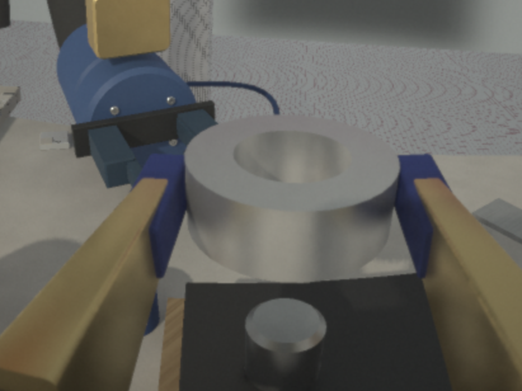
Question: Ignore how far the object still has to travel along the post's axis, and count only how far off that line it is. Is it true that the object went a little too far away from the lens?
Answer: No

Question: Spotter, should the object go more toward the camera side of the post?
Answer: No

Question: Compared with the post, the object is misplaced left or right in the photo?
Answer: Left

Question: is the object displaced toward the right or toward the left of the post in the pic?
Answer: toward the left

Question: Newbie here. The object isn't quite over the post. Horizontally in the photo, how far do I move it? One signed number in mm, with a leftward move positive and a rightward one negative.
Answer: -1.3 mm
